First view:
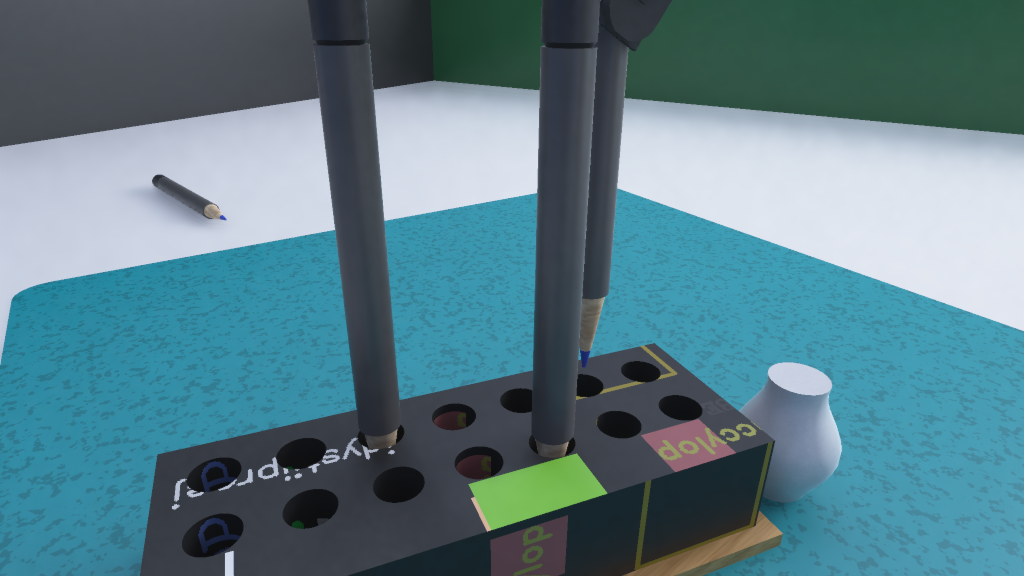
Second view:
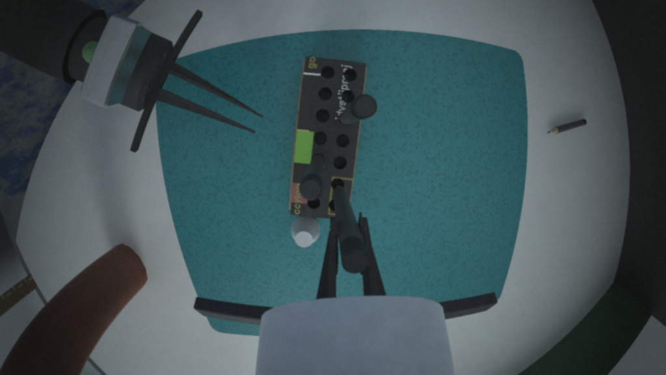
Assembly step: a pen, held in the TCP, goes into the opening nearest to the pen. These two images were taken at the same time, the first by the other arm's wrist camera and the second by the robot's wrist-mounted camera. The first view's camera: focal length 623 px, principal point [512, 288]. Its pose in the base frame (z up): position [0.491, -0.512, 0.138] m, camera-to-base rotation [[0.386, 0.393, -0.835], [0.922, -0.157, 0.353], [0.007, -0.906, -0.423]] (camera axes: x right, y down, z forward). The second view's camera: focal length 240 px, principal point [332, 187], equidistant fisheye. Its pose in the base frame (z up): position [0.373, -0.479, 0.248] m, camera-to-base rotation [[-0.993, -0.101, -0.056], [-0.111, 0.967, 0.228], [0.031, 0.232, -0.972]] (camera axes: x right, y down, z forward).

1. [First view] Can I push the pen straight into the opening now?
Yes. It's lined up and straight, so push it straight in.
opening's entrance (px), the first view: [583, 385]
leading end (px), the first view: [584, 366]
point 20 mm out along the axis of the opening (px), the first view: [587, 325]
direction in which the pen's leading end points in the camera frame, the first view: [-0.01, 0.91, 0.42]
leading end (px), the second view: [338, 185]
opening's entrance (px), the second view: [337, 184]
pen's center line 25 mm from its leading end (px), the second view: [339, 193]
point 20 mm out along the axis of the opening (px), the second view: [338, 189]
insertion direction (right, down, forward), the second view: [-0.03, -0.23, 0.97]
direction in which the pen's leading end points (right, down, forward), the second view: [-0.03, -0.23, 0.97]
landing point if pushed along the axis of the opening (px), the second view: [337, 184]
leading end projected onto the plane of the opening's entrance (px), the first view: [582, 385]
